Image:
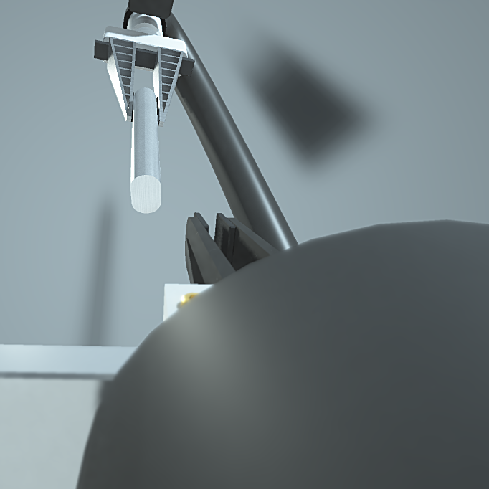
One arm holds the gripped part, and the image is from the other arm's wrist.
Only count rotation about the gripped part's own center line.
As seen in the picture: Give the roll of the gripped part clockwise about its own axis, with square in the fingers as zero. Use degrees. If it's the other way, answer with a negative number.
-11

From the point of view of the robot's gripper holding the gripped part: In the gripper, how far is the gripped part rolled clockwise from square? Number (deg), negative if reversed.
11

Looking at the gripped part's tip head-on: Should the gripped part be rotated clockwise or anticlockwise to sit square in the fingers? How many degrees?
clockwise, 11°

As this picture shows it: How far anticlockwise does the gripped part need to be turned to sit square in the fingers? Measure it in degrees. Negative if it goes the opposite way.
-11
